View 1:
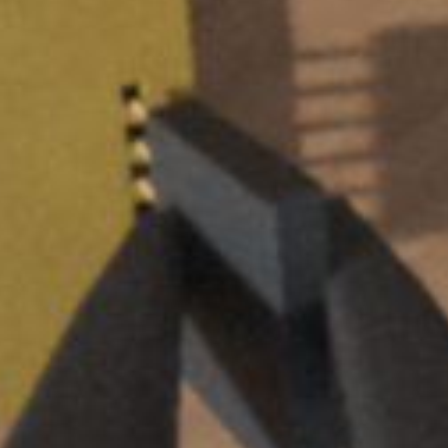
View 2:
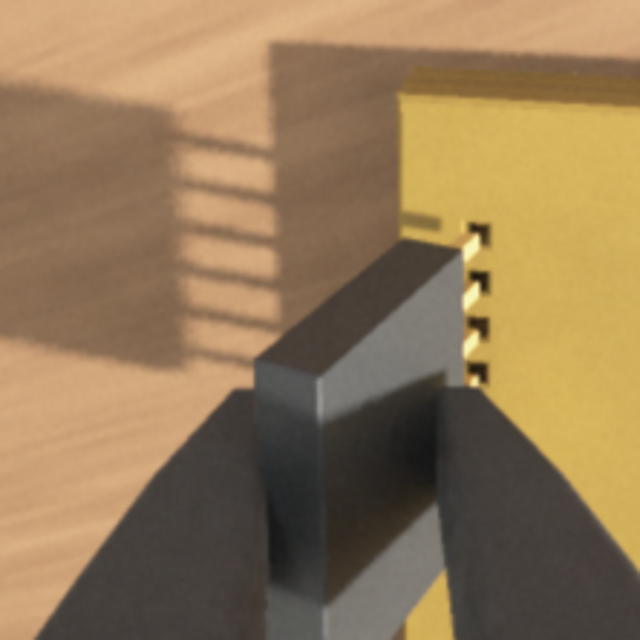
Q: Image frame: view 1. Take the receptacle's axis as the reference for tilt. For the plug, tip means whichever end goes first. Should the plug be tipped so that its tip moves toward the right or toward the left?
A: Its tip should move toward the right.
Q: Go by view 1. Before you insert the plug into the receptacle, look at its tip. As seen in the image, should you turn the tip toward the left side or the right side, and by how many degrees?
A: The right side, 14 degrees
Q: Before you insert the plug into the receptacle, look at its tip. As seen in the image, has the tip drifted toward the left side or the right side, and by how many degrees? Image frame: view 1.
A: The left side, 14 degrees
